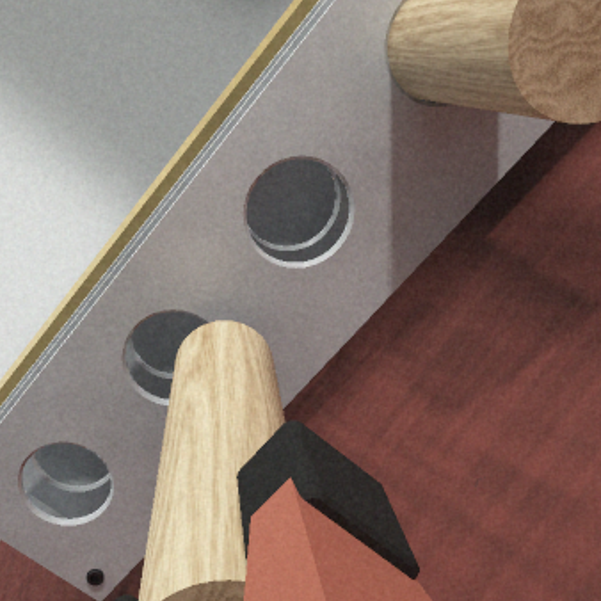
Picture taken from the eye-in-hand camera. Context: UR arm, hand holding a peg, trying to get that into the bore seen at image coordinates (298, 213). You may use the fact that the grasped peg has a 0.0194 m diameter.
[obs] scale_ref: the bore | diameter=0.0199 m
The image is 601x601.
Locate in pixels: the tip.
(224, 367)
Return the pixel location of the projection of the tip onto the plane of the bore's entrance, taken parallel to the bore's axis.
(222, 353)
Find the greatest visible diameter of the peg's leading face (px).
99
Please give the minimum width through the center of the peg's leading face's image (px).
92
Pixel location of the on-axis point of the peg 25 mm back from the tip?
(225, 421)
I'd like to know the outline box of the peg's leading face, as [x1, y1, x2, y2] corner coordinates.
[175, 320, 273, 412]
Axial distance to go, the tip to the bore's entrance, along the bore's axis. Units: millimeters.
Unclear from nearly end-on: probably 2 to 18 mm. A side view would help.
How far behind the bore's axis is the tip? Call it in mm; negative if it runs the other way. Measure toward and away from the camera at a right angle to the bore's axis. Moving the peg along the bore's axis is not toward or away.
23
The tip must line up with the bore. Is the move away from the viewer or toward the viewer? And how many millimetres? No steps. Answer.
23 mm toward
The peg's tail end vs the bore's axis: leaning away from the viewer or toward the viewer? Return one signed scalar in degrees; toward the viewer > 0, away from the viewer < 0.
1
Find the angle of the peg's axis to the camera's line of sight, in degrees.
21
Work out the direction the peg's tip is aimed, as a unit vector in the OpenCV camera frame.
[0.04, -0.38, 0.93]
